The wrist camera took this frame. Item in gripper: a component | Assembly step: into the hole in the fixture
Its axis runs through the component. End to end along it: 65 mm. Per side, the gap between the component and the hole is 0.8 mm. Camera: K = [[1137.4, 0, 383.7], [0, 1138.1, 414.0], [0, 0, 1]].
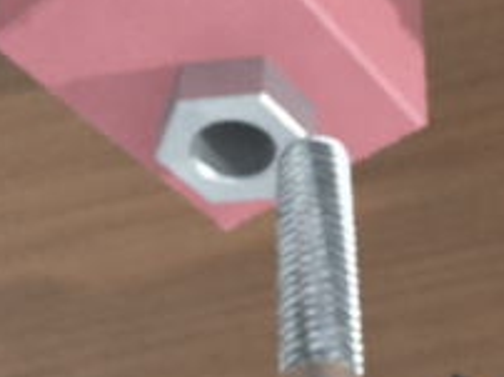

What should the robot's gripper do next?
Tilt the component's back end 2.7° left and 3.4° towards the camera, pivoting on its tip. Move the component 0.0106 m left and 0.0083 m away from the camera. Then guide it straight in.
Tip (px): (312, 158)
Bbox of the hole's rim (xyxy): [194, 123, 275, 181]
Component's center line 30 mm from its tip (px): (320, 350)
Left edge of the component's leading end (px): (276, 157)
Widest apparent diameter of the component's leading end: 72 px
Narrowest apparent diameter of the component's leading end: 48 px
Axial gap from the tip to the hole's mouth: 0.0081 m
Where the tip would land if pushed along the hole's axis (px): (312, 115)
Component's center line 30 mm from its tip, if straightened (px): (308, 342)
